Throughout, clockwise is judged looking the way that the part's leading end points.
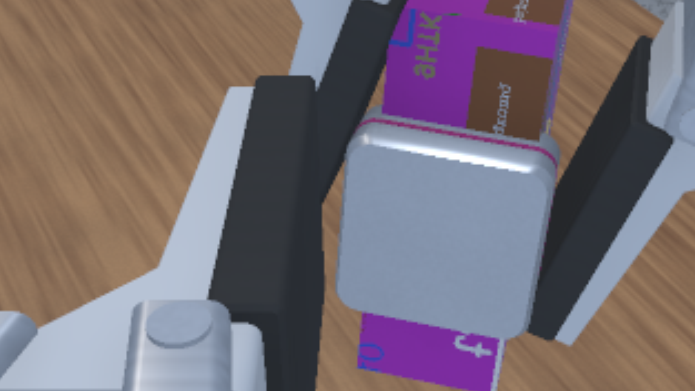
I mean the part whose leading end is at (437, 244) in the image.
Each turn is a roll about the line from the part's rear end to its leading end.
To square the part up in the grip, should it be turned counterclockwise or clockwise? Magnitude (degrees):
counterclockwise, 16°
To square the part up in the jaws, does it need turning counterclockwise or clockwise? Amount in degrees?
counterclockwise, 16°
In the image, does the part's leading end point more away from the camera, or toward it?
toward
